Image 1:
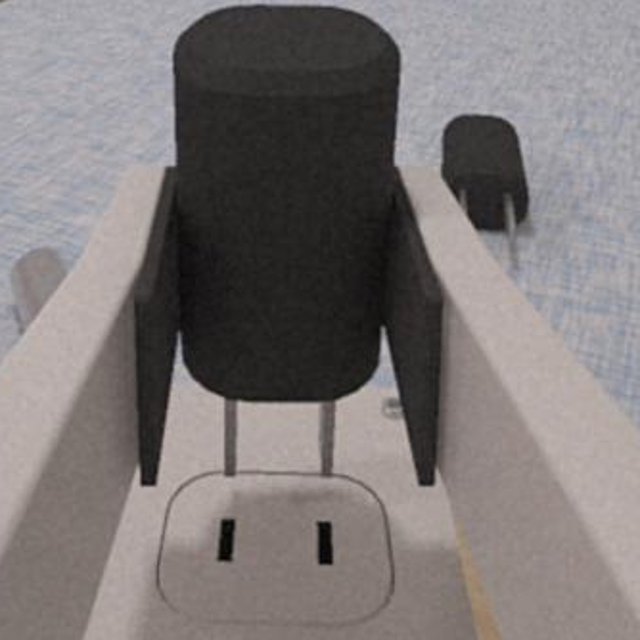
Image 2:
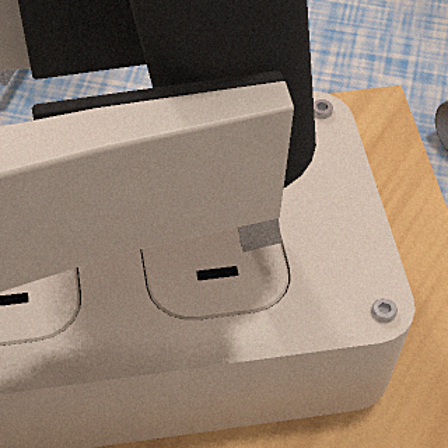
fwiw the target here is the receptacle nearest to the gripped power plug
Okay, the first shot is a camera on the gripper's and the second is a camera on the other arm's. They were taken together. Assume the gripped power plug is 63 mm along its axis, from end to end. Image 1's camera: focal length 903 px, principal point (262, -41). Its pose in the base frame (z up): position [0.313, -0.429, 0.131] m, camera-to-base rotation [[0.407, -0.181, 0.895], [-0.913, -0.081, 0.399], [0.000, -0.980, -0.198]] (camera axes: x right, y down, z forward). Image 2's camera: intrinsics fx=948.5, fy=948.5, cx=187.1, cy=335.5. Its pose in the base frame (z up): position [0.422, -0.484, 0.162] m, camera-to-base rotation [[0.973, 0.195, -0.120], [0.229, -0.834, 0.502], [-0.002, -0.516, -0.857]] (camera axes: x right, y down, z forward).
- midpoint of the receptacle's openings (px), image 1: (275, 540)
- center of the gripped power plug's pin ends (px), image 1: (278, 458)
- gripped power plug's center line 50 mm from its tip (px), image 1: (284, 138)
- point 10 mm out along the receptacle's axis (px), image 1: (275, 473)
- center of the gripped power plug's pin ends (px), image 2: (252, 214)
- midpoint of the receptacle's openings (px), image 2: (211, 242)
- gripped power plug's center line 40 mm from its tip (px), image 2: (221, 27)
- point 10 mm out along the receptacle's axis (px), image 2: (212, 204)
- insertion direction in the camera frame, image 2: [0.00, 0.52, 0.86]
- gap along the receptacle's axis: 6.5 mm
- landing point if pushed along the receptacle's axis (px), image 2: (250, 238)
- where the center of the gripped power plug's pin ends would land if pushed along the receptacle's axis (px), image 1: (277, 500)
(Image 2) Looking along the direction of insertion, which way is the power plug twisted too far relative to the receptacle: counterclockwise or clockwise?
counterclockwise
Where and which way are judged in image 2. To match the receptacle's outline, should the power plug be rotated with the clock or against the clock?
with
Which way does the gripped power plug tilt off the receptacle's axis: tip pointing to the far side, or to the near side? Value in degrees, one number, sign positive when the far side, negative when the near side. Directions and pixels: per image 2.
3
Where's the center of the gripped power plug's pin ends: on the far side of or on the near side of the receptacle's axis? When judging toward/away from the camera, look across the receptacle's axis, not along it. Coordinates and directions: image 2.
far side
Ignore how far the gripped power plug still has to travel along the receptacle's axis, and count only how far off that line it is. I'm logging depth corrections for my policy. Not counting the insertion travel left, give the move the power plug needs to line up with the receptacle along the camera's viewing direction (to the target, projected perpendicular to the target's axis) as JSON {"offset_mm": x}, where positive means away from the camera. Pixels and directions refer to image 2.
{"offset_mm": -1.3}
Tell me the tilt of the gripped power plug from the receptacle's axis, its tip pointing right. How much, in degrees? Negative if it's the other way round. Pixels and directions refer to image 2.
9
